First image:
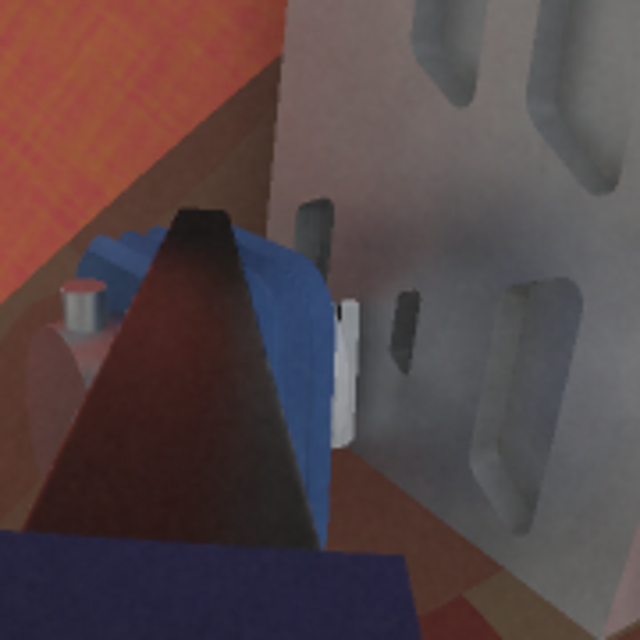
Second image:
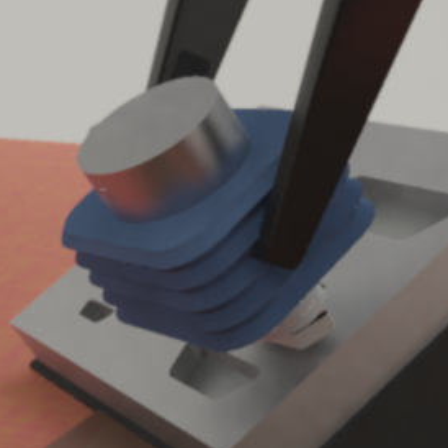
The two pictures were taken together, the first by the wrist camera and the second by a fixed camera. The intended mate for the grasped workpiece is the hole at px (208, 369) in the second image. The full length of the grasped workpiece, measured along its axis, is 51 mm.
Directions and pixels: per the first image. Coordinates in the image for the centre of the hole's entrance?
(308, 272)

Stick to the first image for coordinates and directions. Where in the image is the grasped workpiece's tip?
(343, 367)

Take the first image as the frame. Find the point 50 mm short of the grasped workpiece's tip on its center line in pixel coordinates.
(69, 435)

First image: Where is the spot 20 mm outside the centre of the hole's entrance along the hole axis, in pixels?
(210, 289)

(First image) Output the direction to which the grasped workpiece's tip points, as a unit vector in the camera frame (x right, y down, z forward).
[0.83, -0.21, 0.52]

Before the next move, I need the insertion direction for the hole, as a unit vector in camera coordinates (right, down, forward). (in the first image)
[0.82, -0.20, 0.54]

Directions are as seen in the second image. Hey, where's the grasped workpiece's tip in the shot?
(285, 329)

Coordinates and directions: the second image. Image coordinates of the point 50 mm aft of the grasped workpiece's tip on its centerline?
(148, 130)

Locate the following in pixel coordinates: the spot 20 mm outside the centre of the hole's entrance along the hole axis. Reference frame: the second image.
(156, 296)

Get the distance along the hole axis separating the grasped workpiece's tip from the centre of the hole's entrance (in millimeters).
1.6 mm

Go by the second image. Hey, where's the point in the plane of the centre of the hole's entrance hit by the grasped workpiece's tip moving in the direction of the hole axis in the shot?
(289, 336)

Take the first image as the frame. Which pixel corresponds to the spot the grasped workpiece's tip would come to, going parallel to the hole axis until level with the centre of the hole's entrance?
(351, 365)

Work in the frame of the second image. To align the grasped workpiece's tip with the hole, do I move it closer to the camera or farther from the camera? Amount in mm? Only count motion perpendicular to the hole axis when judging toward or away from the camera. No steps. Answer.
farther, 7.2 mm

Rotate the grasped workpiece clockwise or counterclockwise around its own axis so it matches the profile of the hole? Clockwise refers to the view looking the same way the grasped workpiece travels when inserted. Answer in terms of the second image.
clockwise

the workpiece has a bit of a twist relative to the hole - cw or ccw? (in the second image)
ccw

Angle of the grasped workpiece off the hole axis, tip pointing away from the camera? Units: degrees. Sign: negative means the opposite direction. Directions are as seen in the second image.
+1
